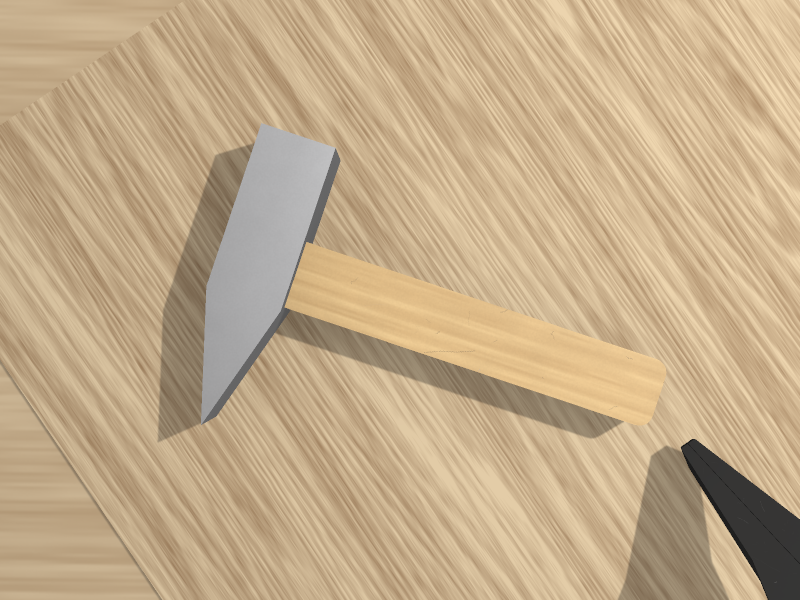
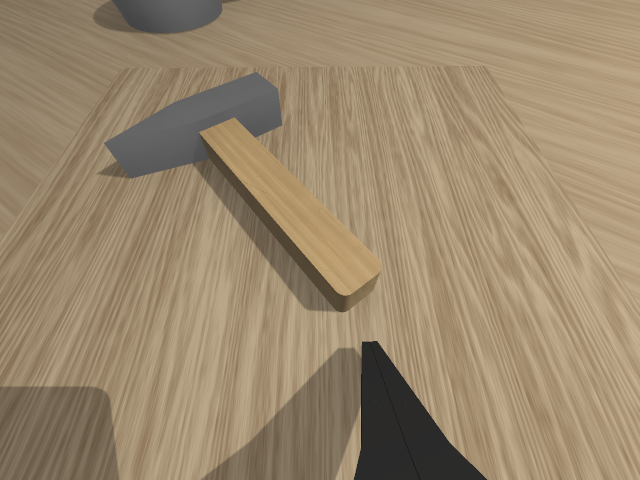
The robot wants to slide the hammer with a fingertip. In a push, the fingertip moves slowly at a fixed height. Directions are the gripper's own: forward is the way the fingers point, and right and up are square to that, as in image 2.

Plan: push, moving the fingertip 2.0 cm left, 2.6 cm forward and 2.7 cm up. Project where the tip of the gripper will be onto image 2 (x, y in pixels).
(322, 279)

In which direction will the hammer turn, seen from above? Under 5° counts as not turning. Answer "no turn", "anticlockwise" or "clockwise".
no turn
